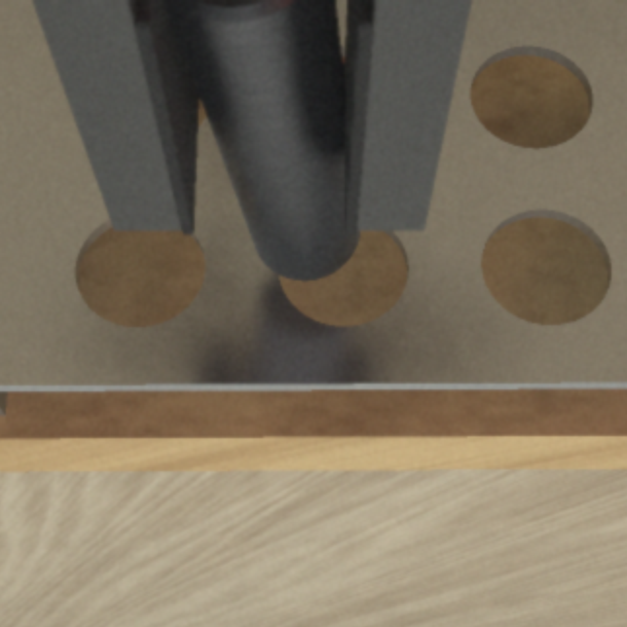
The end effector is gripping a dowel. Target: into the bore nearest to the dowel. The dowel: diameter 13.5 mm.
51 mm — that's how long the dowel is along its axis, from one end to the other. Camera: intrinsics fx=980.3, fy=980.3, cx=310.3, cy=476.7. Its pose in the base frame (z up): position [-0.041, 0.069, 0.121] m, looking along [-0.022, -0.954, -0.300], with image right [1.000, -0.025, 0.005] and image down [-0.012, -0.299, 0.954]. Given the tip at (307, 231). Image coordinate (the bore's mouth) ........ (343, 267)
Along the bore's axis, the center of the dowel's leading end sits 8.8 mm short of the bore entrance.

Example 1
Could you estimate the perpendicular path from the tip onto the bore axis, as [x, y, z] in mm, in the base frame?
[4.8, -0.1, 0.0]
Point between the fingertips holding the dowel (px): (270, 152)
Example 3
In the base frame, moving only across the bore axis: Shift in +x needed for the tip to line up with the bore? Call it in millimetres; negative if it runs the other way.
4.8
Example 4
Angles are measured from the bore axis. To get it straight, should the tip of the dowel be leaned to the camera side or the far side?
Lean it 7° to the camera side.
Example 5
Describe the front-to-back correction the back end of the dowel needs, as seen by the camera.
Leaning away from the camera
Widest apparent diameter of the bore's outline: 130 px
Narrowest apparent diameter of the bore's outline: 115 px
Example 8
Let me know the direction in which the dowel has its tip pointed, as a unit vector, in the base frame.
[0.07, -0.99, -0.12]
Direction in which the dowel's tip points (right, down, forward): [0.10, 0.18, 0.98]
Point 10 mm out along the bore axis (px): (346, 226)
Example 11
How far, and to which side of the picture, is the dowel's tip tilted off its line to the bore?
5° to the right
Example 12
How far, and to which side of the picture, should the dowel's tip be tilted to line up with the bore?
5° to the left
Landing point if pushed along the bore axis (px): (307, 267)
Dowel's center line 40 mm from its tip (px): (259, 31)
